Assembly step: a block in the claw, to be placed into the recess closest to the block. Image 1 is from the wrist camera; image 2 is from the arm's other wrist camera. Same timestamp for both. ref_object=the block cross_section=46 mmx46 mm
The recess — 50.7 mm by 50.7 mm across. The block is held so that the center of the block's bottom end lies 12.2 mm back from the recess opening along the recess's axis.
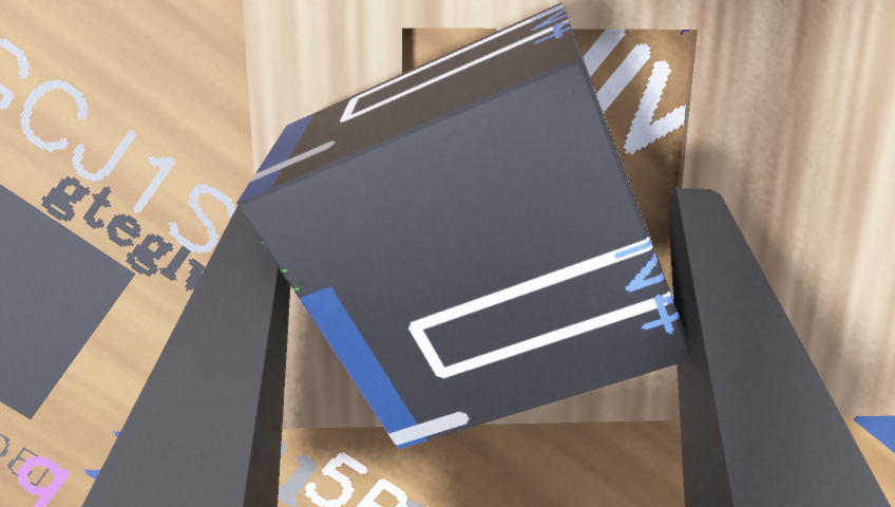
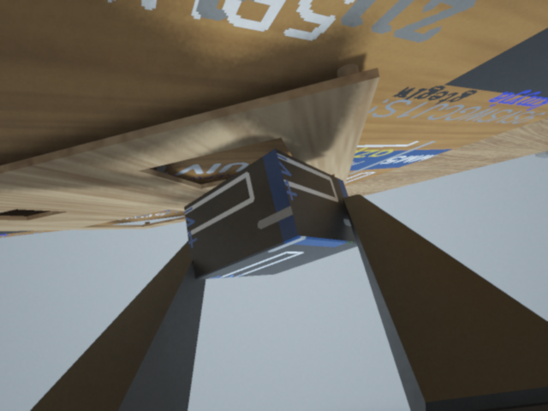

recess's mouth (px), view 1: (544,175)
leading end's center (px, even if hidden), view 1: (478,192)
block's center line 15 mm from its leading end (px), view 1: (477,237)
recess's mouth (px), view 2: (231,169)
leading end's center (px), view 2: (267,192)
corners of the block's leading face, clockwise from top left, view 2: (185,205), (275,148), (341,179), (262,218)
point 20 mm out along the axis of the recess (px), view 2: (239,217)
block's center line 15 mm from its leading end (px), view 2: (275,227)
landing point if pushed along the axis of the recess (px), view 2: (261,162)
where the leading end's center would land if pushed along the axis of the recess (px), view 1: (472,177)
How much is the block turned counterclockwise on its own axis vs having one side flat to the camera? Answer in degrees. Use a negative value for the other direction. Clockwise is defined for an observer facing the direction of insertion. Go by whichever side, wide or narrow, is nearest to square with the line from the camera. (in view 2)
35
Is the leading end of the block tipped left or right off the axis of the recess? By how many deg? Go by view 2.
2° left
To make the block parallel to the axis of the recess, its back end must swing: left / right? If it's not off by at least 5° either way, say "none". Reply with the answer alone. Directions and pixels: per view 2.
none
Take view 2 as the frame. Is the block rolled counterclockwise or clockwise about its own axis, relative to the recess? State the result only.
counterclockwise
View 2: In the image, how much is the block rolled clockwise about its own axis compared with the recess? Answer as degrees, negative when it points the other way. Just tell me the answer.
-25
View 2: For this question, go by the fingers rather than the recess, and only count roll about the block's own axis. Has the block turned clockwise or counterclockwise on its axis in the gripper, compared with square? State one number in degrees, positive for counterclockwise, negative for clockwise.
25
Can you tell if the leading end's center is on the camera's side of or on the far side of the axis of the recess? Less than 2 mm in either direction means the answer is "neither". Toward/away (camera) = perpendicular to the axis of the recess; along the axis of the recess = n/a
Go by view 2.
camera's side
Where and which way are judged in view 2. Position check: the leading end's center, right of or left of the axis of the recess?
right
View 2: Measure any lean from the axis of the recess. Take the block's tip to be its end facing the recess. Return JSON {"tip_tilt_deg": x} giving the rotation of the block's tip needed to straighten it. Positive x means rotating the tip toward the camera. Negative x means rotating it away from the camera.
{"tip_tilt_deg": 14}
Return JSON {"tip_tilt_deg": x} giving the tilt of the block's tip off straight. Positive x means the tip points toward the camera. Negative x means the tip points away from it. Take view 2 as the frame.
{"tip_tilt_deg": -14}
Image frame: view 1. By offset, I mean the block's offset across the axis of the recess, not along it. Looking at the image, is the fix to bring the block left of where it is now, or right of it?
The fix is to bring it right.
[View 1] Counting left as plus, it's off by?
13.0 mm
